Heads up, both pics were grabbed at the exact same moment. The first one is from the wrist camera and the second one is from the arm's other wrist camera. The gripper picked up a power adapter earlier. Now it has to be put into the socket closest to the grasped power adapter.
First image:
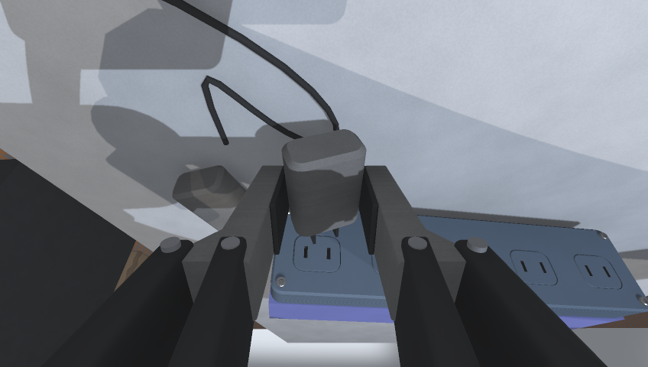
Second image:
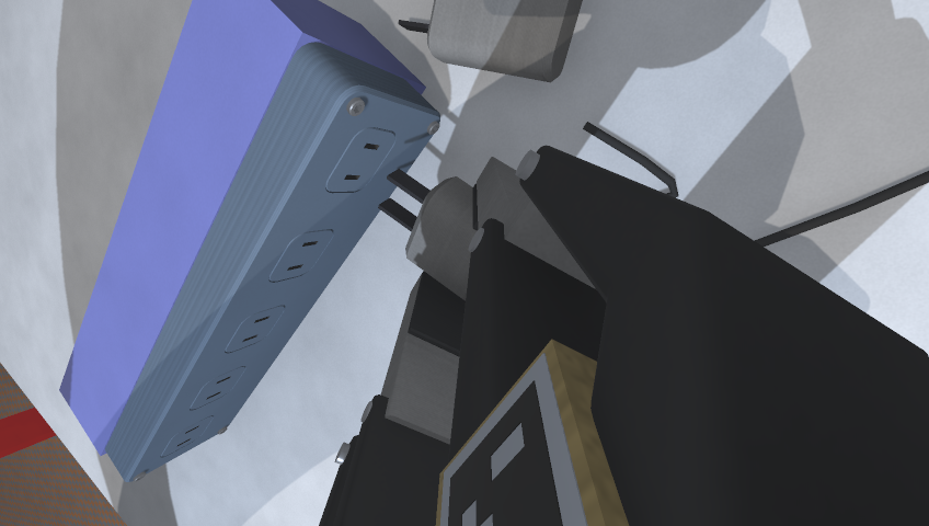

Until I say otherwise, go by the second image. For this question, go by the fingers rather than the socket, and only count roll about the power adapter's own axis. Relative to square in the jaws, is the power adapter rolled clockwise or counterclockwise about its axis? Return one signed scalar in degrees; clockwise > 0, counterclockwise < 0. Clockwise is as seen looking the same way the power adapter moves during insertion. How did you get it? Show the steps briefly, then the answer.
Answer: Across its tip, its midline runs from (382,203) to (392,171)
Square in the fingers, that would run from (378,205) to (396,169)
So it's rolled about 20° counterclockwise
Final answer: -20
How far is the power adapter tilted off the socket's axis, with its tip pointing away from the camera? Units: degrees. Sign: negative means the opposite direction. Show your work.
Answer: Tip at (387,188)
30 mm back along its center line: (460,239)
If it were straight, that would be at (447,251)
The difference has a component of 1.6 px away from the camera
At about 0.75 px/mm, that's 1.6 / 0.75 = 2.1 mm
Its tail end leans asin(2.1 / 30) = 4° that way, so its tip points toward the camera
Final answer: -4
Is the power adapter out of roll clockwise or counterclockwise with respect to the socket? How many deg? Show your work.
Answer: Across its tip, its midline runs from (382,203) to (392,171)
Matched to the socket, that would run from (378,205) to (396,169)
So it's rolled about 20° counterclockwise
Final answer: Counterclockwise, 20°
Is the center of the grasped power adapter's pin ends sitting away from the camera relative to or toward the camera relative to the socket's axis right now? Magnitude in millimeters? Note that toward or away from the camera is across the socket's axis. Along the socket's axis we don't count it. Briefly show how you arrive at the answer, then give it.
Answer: The second image: tip at (387,188), socket at (361,162)
The first image: tip at (323,236), socket at (317,252)
Let g be the gap along the axis, d the offset away from the second image's camera, and s the offset to the right in the second image
s ≈ 0.4 mm
In the second image it looks 11.5 mm out along the axis: 0.86 g + 0.51 d = 11.5
In the first image it looks 9.3 mm out along the axis: 0.39 g + 0.91 d + 0.16 s = 9.3
Solving: g = 9.9 mm, d = 5.9 mm
Final answer: Away, 5.9 mm
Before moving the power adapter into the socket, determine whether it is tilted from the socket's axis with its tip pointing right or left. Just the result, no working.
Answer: Left
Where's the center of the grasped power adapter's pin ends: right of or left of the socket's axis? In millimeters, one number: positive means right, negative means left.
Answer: 0.4
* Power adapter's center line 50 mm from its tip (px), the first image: (323,167)
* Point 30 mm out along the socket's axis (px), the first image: (325,228)
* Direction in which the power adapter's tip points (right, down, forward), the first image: [0.00, 0.70, 0.72]
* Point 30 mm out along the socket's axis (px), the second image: (422,226)
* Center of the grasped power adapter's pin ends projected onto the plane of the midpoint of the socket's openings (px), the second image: (369,168)
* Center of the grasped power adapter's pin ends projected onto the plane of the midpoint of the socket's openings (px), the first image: (321,243)
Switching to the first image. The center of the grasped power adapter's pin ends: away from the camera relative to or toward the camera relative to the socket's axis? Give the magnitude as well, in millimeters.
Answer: Away, 6.0 mm
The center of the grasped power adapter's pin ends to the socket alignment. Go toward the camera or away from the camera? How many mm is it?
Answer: Toward, 6.0 mm
